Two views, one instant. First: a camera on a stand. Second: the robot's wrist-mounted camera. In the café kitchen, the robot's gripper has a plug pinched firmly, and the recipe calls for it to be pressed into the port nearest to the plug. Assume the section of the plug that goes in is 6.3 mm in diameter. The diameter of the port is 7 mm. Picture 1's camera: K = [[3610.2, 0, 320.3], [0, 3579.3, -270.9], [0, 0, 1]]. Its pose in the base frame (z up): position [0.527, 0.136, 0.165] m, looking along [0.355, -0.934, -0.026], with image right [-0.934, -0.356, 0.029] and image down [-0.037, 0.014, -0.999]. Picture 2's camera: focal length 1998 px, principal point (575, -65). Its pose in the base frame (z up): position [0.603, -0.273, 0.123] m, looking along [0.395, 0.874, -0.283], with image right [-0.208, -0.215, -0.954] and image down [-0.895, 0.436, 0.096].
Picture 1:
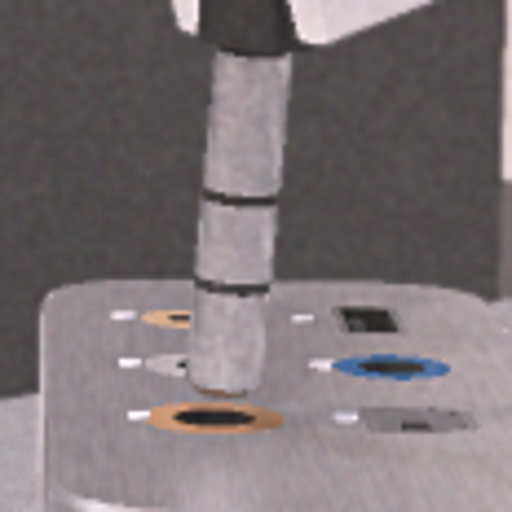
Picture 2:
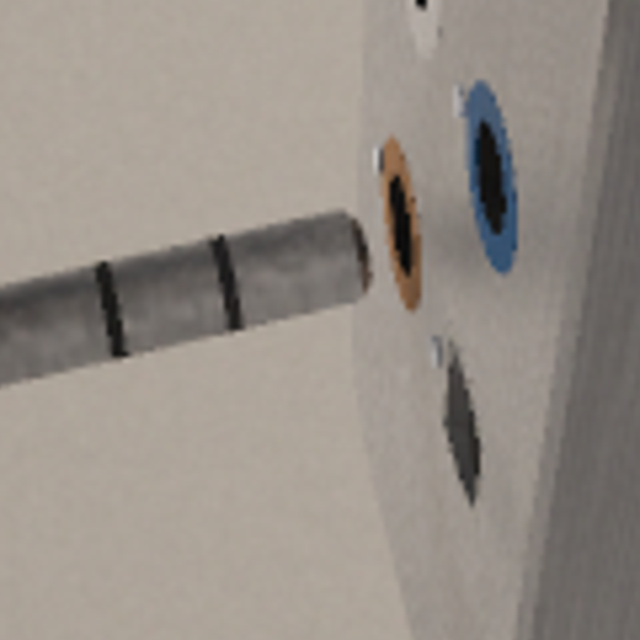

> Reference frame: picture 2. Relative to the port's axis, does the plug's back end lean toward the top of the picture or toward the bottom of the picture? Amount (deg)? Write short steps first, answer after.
Leading end at (363, 252)
20 mm back along its center line: (62, 321)
If it were straight, that would be at (58, 295)
The difference has a component of 26.4 px toward the bottom of the picture
At about 15.67 px/mm, that's 26.4 / 15.67 = 1.7 mm
Its back end leans asin(1.7 / 20) = 5° that way, so its leading end points toward the top of the picture
Final answer: Down, 5°
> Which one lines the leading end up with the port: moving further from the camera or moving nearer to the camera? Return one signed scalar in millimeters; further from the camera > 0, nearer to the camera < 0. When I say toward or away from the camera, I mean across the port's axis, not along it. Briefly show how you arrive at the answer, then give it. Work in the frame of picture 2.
Picture 2: leading end at (363, 252), port at (401, 224)
Picture 1: leading end at (221, 391), port at (213, 418)
Let g be the gap along the axis, d the offset away from picture 2's camera, and s the offset downward in picture 2
s ≈ 1.5 mm
In picture 2 it looks 2.8 mm out along the axis: 0.98 g + 0.18 d = 2.8
In picture 1 it looks 0.6 mm across the axis (right is positive): -0.62 d + 0.78 s = 0.6
Solving: g = 2.7 mm, d = 0.9 mm
Final answer: -0.9
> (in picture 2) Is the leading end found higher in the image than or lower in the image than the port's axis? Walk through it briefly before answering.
Leading end at (363, 252), port at (401, 224)
Gap along the axis ≈ 2.7 mm
Pushed straight in, it lands at (401, 246)
Its miss has a component of 22.0 px toward the bottom of the picture
Scale that way ≈ 14.92 px/mm
Offset = 22.0 / 14.92 = 1.5 mm
Final answer: Lower
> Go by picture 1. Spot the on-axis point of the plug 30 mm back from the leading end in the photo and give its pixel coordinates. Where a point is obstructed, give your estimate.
(255, 41)
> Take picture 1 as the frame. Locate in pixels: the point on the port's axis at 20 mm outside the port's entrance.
(220, 183)
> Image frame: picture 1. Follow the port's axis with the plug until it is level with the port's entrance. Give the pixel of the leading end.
(220, 422)
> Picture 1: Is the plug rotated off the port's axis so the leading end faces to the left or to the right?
Left
